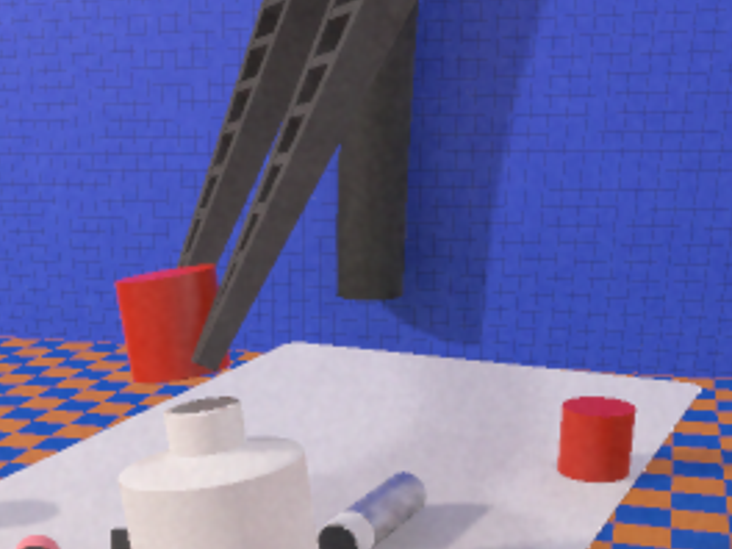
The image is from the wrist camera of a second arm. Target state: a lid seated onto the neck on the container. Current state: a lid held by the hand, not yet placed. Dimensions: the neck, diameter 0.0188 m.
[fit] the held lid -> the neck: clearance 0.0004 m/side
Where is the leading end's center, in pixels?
[181, 372]
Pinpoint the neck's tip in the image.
[201, 405]
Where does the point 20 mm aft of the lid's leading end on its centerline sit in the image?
[167, 290]
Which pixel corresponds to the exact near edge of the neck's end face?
[203, 413]
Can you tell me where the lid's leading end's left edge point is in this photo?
[132, 380]
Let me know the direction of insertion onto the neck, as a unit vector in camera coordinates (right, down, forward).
[0.16, 0.95, 0.26]
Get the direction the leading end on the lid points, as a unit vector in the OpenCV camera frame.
[0.16, 0.95, 0.26]
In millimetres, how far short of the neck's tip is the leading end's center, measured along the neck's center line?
8.1 mm
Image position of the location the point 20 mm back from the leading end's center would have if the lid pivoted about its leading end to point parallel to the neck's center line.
[167, 290]
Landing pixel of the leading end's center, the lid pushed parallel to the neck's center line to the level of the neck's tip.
[187, 404]
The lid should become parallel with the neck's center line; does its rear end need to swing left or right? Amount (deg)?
0 deg
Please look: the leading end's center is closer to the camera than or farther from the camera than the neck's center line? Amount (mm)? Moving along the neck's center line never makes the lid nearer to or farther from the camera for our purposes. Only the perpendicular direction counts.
Hard to tell from this view: somewhere between 2.0 mm farther and 18.0 mm farther. A closer look or another angle would help.
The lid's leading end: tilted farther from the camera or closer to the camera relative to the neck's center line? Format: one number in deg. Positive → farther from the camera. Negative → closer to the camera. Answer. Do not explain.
0
